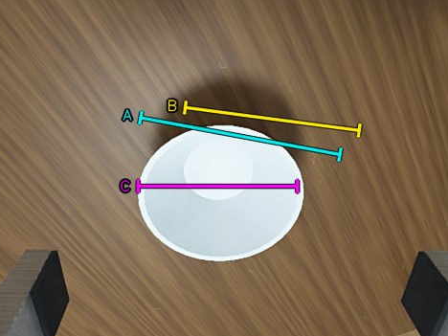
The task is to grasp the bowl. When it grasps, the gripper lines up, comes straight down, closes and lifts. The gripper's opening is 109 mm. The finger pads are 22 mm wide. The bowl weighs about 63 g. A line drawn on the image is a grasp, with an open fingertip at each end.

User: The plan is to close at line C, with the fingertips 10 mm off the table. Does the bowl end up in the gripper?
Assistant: Yes.
